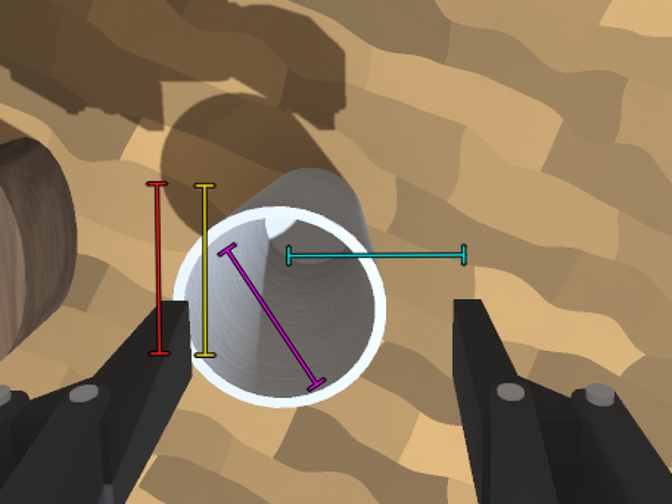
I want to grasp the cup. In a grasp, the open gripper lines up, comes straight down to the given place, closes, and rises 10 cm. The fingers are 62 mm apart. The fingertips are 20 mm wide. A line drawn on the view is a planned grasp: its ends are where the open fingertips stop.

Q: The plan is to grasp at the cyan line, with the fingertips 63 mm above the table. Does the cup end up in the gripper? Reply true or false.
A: true
